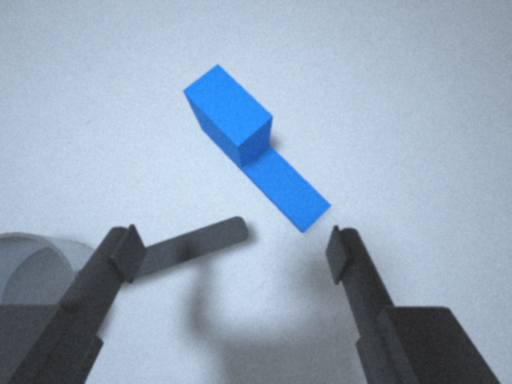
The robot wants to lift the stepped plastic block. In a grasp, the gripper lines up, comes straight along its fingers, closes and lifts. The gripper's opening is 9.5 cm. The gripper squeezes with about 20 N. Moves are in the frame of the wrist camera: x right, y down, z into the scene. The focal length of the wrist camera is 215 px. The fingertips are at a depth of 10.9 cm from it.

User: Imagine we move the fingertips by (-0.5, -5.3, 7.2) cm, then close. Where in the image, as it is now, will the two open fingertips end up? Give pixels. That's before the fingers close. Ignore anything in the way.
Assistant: (182, 156) and (294, 157)

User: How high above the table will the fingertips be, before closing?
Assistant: 5.7 cm

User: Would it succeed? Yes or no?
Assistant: No
